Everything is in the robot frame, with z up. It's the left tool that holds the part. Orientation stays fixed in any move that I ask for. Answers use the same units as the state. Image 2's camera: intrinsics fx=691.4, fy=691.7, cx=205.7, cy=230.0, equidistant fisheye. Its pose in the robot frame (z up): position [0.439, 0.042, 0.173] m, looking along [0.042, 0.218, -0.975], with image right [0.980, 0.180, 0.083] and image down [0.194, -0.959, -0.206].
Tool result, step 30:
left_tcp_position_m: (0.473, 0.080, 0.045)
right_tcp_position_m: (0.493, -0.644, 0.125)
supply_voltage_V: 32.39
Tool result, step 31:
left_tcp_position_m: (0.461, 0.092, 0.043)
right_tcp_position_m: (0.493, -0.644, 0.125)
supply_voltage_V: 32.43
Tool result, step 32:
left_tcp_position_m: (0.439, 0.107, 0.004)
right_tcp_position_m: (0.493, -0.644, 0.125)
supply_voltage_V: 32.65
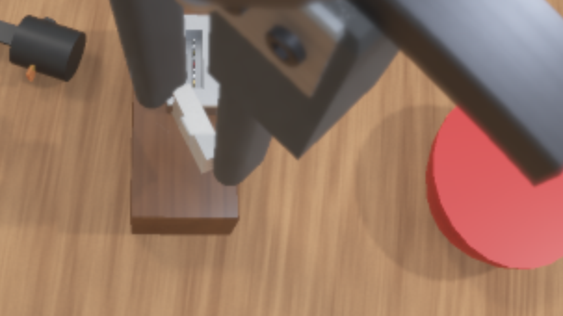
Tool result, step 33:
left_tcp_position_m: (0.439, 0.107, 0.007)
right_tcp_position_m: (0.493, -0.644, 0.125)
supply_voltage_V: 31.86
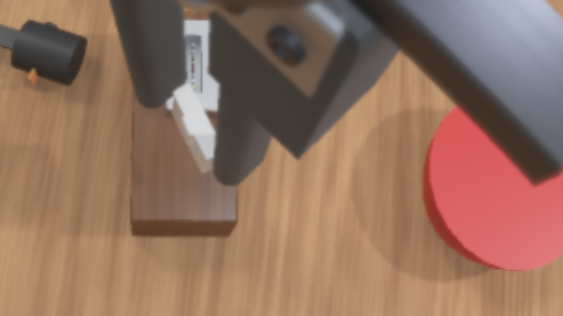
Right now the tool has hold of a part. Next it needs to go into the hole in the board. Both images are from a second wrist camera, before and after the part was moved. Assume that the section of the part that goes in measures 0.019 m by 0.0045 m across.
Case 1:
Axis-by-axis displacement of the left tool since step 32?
(0.000, 0.000, 0.003)
